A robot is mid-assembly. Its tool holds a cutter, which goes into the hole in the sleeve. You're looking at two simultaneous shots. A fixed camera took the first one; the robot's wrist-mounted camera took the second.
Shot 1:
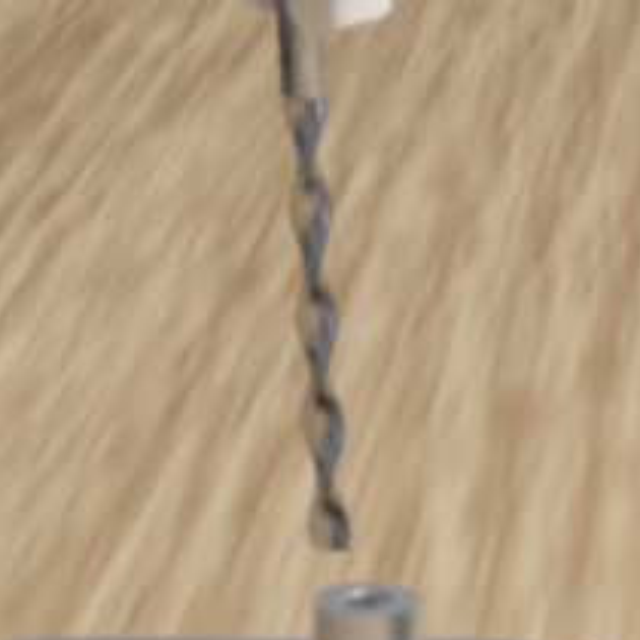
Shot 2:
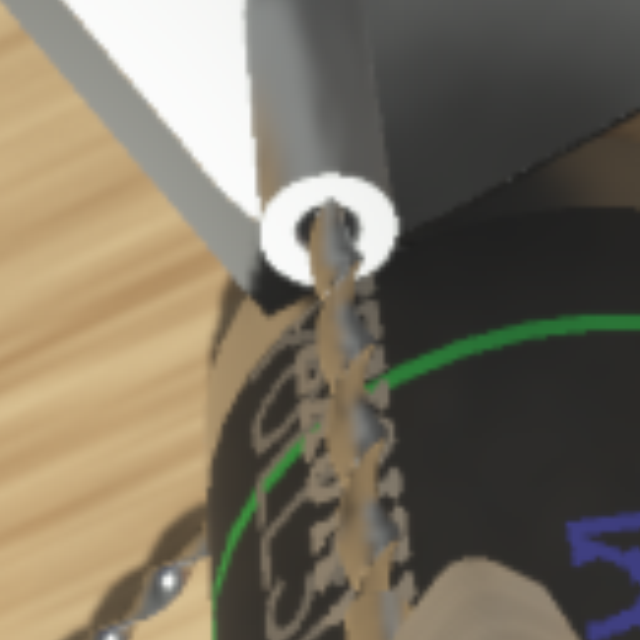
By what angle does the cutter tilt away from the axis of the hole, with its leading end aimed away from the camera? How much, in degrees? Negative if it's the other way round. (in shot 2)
+4
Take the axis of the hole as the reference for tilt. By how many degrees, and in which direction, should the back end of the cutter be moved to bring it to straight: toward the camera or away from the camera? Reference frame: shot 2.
4°, away from the camera
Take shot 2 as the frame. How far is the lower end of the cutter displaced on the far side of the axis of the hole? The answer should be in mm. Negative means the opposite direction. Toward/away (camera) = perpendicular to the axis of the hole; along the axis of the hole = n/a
-3.1
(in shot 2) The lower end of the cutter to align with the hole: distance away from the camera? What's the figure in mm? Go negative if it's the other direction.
+3.1
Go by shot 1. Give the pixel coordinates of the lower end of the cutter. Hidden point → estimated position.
[329, 548]
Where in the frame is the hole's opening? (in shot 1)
[366, 598]
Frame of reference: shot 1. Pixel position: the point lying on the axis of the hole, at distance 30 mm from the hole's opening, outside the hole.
[367, 184]
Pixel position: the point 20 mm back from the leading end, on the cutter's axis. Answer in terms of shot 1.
[313, 273]
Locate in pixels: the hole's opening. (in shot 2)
[328, 230]
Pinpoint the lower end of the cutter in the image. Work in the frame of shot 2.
[332, 220]
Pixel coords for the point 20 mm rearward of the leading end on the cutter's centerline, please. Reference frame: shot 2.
[358, 445]
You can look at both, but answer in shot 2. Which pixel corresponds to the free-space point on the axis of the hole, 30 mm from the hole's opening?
[371, 610]
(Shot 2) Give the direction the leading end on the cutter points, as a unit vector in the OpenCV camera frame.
[-0.07, -0.45, 0.89]
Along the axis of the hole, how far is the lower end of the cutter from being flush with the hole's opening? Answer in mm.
3.2 mm
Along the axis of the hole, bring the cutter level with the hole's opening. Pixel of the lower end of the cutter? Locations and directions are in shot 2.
[328, 185]
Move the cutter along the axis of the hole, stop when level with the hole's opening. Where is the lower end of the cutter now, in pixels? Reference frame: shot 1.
[329, 590]
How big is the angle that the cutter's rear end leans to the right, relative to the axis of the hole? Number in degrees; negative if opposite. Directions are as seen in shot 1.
-3
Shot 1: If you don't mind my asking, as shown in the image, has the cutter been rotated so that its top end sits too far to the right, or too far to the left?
Its top end sits 3° too far to the left.
